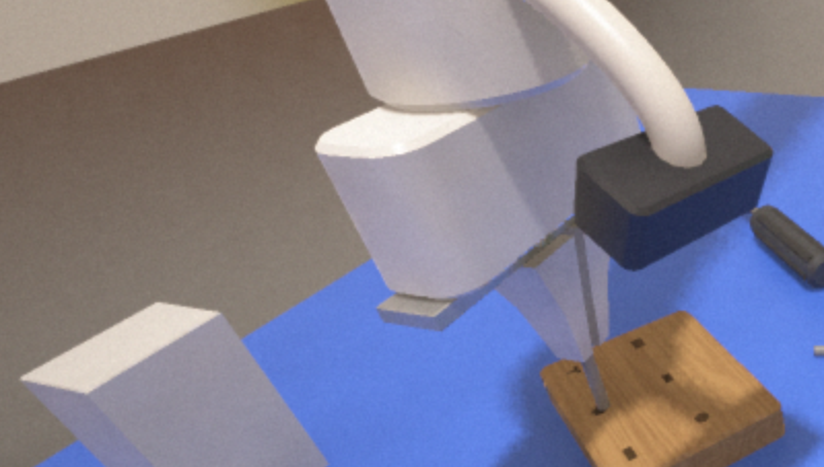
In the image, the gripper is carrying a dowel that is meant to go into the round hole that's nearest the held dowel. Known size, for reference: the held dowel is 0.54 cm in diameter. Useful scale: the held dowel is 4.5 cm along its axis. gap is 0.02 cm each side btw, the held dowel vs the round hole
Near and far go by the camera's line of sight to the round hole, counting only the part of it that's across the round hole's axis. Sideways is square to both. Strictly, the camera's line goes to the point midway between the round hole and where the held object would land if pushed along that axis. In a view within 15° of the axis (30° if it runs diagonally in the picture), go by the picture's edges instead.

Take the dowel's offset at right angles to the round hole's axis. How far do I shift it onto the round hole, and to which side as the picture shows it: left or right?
2 mm to the left

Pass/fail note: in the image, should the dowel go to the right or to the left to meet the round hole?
To the left

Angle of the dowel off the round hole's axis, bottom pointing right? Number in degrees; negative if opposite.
0

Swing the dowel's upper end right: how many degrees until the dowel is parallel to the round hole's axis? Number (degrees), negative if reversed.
0
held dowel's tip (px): (604, 406)
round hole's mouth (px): (599, 409)
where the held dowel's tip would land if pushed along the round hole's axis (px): (604, 406)
